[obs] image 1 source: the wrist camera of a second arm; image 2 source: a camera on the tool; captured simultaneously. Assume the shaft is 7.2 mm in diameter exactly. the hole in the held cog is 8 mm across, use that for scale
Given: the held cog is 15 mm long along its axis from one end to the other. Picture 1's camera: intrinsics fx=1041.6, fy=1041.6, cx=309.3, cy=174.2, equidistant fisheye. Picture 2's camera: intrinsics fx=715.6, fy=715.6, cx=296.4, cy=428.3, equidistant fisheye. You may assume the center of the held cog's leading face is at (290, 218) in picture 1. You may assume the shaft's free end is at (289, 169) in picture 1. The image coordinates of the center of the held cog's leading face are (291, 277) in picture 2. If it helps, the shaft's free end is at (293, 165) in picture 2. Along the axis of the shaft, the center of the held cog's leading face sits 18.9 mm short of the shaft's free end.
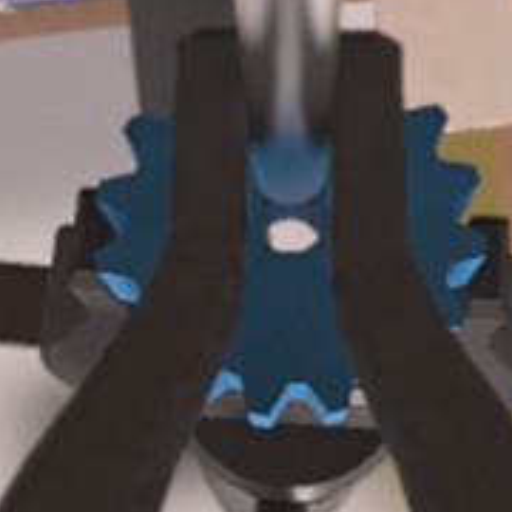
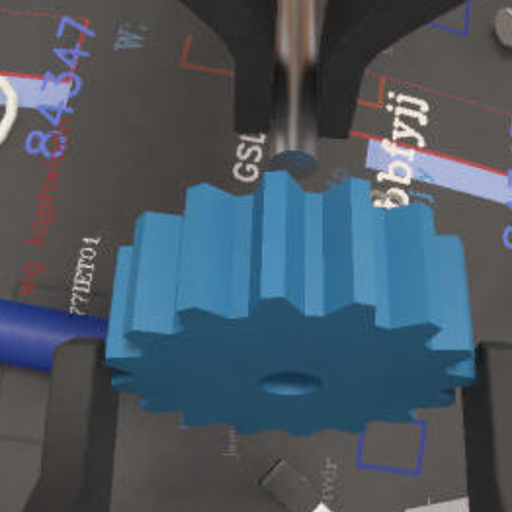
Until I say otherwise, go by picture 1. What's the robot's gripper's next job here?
It's lined up and straight, so slide it straight on.
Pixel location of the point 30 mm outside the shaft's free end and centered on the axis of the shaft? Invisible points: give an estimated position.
(290, 244)
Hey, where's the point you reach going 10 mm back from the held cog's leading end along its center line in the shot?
(290, 239)
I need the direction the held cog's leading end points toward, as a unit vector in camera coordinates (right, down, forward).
[0.02, -0.31, -0.95]
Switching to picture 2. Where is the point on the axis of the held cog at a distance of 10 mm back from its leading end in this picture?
(291, 345)
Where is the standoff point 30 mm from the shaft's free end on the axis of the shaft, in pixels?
(291, 352)
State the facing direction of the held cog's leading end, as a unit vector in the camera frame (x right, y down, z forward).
[0.01, -0.95, 0.30]
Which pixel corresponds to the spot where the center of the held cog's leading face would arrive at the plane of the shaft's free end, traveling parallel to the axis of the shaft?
(293, 167)
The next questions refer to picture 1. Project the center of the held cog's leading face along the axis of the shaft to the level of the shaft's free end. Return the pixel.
(289, 166)
